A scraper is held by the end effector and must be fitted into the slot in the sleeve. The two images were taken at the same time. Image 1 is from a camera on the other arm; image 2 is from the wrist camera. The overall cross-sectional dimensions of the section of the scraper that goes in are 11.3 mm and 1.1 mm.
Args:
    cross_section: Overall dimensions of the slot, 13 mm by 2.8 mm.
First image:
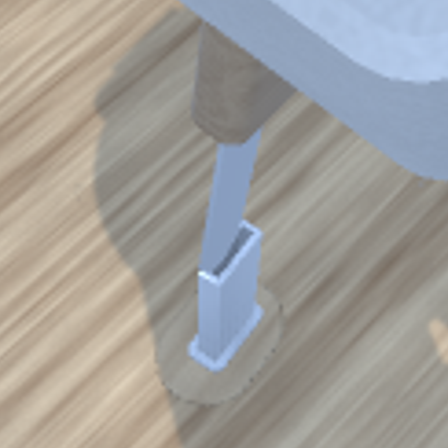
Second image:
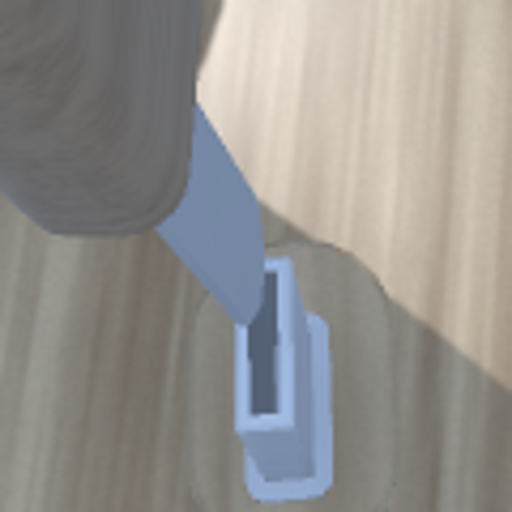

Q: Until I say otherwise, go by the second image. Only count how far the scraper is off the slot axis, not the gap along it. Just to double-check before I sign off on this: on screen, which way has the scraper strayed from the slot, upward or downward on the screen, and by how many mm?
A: Upward, 5.5 mm
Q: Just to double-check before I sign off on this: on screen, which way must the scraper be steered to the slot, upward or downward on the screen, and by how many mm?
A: Downward, 5.5 mm
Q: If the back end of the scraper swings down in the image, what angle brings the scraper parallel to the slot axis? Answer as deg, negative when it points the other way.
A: 0
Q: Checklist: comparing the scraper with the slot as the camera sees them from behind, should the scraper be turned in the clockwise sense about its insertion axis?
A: No
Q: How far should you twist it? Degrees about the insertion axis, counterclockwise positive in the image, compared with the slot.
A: +5
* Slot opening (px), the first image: (231, 251)
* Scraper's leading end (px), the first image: (215, 266)
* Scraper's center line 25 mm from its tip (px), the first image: (226, 211)
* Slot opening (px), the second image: (263, 342)
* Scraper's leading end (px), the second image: (261, 279)
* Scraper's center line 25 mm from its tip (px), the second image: (218, 220)
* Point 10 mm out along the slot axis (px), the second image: (255, 322)
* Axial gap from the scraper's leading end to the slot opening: 1.9 mm
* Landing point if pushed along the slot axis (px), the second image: (262, 283)
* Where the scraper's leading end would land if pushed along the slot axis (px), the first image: (215, 270)
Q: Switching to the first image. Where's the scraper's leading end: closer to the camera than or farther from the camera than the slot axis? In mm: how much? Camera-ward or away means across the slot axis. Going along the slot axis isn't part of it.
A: 4.6 mm closer
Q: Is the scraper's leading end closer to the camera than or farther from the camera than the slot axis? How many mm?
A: 4.6 mm closer
